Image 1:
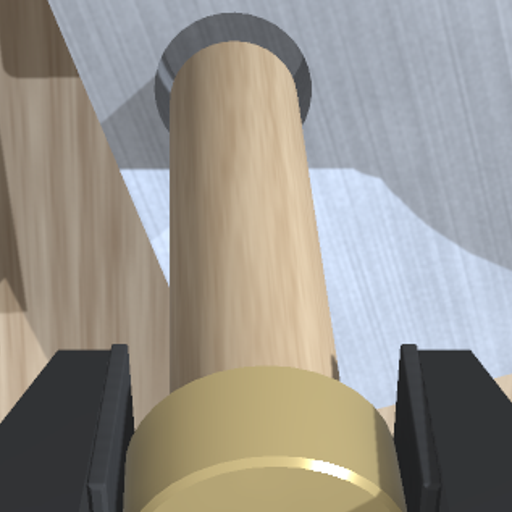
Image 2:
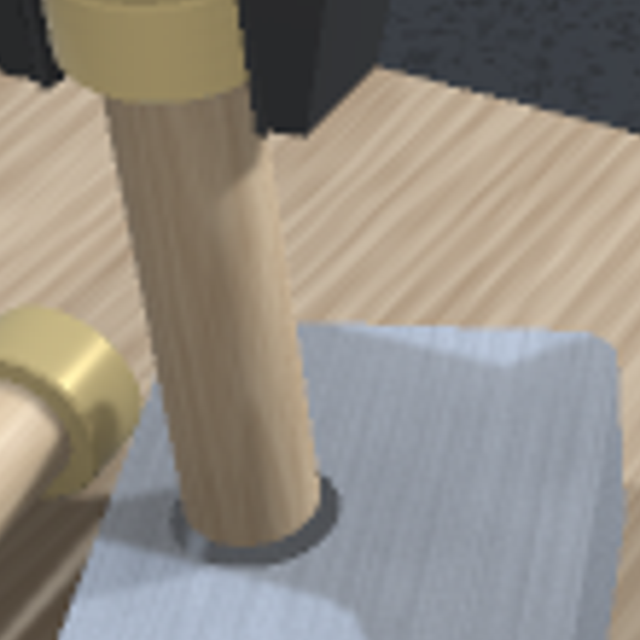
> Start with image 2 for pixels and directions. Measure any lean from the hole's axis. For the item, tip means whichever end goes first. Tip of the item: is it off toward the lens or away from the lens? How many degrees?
Away from the lens, 5°
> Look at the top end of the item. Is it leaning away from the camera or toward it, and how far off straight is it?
Toward the camera, 5 degrees
